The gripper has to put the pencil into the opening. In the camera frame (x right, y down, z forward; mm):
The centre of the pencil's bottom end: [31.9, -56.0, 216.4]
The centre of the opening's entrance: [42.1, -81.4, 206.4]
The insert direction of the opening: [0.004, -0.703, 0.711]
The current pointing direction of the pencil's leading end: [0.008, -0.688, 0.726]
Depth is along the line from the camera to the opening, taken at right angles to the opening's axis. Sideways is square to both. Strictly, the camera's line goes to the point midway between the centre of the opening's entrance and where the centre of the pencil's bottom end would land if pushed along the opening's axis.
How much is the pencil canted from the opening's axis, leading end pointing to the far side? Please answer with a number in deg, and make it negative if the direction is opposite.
+1

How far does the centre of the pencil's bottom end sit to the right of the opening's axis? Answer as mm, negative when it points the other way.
-18

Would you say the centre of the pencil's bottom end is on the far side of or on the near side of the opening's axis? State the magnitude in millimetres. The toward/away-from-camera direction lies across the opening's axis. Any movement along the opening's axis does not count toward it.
far side, 20 mm
